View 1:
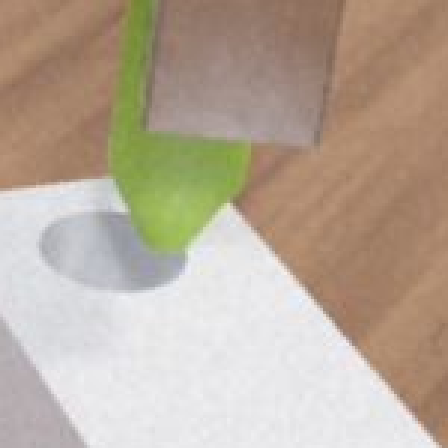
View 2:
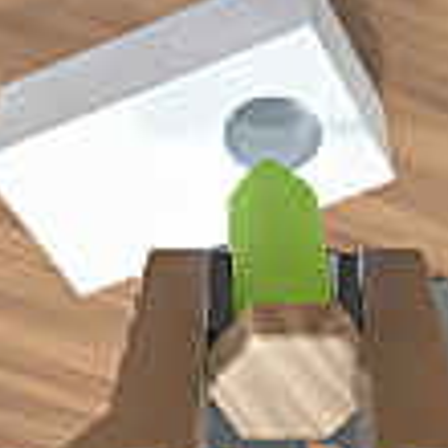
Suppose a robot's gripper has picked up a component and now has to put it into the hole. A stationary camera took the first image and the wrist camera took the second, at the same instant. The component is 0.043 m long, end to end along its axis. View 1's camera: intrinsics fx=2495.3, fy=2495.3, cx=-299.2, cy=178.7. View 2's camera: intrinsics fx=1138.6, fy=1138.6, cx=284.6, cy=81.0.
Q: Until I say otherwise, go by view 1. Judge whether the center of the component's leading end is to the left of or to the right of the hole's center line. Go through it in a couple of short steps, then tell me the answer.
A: Tip at (165, 241), hole at (112, 250)
Gap along the axis ≈ 2.3 mm
Pushed straight in, it lands at (162, 260)
Its miss has a component of 50.5 px to the right
Scale that way ≈ 9.8 px/mm
Offset = 50.5 / 9.8 = 5.2 mm
=> right
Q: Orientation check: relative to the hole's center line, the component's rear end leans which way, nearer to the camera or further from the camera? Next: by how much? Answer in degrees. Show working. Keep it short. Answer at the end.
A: Tip at (165, 241)
10 mm back along its center line: (177, 155)
If it were straight, that would be at (177, 158)
The difference has a component of 3.4 px further from the camera
At about 5.01 px/mm, that's 3.4 / 5.01 = 0.7 mm
Its rear end leans asin(0.7 / 10) = 4° that way, so its tip points nearer to the camera
=> 4° further
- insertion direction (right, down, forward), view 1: [-0.02, 0.85, 0.53]
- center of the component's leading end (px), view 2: (268, 171)
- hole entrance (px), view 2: (272, 136)
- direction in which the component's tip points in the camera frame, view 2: [-0.08, -0.56, 0.82]
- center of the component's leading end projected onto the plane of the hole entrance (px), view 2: (267, 162)
